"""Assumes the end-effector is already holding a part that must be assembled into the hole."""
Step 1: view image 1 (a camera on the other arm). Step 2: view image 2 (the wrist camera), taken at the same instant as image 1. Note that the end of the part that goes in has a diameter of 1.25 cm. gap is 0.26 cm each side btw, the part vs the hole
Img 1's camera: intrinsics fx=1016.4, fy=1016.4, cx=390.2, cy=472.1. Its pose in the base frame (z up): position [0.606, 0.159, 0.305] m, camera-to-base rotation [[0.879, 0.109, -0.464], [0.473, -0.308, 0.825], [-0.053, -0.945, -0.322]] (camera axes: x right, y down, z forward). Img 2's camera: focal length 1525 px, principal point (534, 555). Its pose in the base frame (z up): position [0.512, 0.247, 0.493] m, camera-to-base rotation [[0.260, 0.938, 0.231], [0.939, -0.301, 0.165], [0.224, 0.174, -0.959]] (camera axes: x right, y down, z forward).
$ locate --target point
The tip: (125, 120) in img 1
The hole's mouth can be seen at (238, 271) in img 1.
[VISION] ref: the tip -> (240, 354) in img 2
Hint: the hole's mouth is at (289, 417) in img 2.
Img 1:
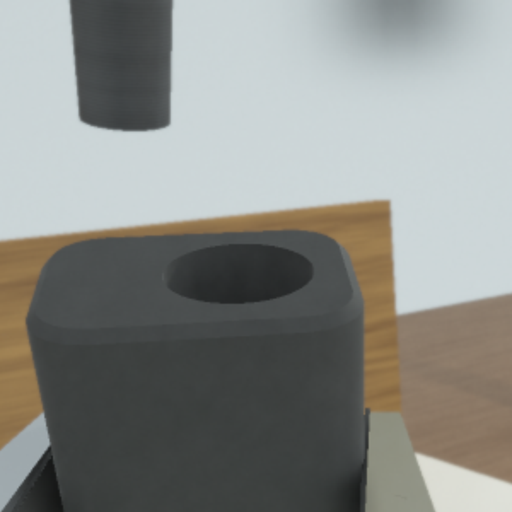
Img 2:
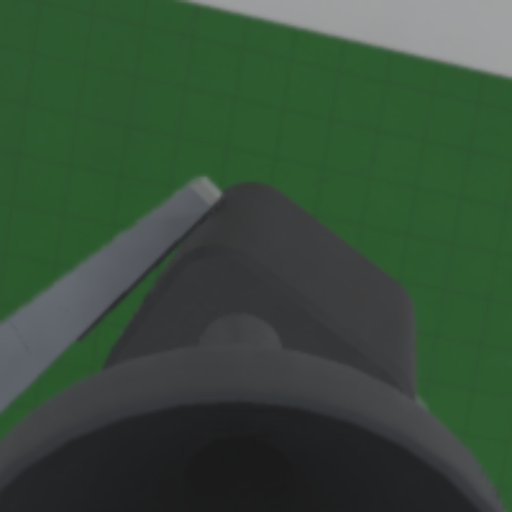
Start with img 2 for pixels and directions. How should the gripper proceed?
Swing the part's tail end 6 deg to the left, pivoting on its tip. Shift the part 8 mm to the right and 11 mm away from the viewer. Then slide it straight in.
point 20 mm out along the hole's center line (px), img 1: (225, 93)
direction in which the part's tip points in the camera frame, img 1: [-0.10, 0.85, 0.51]
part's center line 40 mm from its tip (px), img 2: (239, 482)
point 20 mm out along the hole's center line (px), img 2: (277, 470)
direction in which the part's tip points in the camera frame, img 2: [-0.17, -0.42, 0.89]
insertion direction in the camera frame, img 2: [-0.07, -0.40, 0.91]
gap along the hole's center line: 16 mm
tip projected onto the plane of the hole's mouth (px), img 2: (252, 320)
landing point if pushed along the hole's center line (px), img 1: (142, 251)
